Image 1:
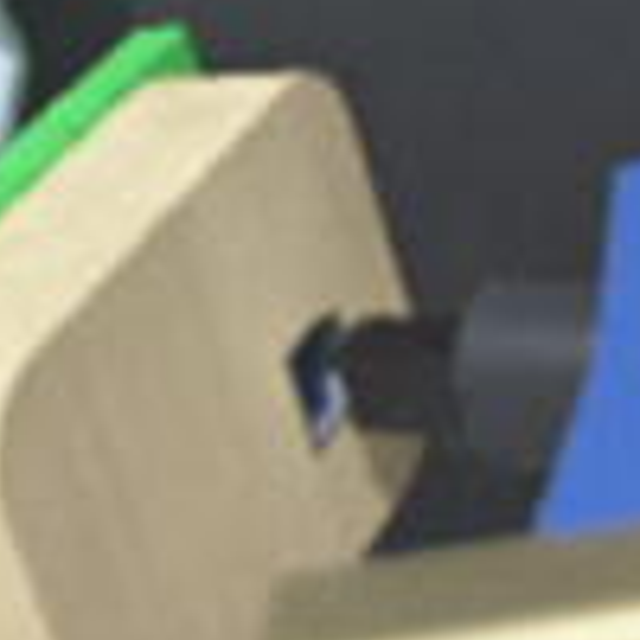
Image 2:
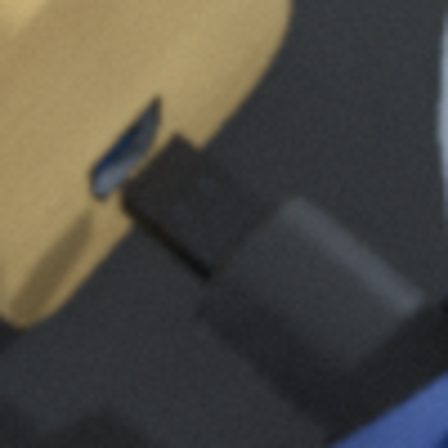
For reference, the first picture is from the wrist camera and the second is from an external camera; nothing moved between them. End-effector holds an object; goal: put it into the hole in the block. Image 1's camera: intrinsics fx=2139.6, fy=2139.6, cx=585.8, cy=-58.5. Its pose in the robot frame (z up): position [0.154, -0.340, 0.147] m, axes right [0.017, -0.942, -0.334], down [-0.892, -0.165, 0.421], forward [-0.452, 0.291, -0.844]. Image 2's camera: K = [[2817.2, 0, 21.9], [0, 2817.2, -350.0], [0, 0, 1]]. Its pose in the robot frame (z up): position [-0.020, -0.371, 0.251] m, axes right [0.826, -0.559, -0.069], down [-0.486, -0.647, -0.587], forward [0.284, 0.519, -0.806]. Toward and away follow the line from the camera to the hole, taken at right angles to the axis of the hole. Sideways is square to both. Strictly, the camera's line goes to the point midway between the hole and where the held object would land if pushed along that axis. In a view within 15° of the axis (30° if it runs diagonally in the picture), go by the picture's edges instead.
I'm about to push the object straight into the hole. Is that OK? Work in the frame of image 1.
Not yet. Swing the object's tail end 2.5 degrees closer to the camera, pivoting on its tip. Move the object 0.8 mm down in the image and 1.2 mm closer to the camera. Then guide it straight in.
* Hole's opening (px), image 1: [324, 375]
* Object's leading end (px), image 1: [357, 366]
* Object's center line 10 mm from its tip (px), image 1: [464, 370]
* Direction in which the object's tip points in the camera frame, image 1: [-0.93, 0.04, 0.36]
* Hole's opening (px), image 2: [126, 153]
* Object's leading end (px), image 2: [147, 176]
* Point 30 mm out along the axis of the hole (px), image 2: [392, 353]
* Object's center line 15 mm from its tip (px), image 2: [272, 281]
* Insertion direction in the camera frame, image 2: [-0.75, -0.50, 0.43]
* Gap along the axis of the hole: 2.5 mm
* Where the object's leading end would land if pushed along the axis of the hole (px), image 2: [126, 160]
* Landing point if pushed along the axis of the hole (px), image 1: [332, 366]

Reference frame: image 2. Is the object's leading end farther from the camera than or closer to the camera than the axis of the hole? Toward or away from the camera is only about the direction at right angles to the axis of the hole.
Farther

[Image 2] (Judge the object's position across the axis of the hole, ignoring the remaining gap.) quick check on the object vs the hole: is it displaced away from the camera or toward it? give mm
away from the camera, 1.4 mm
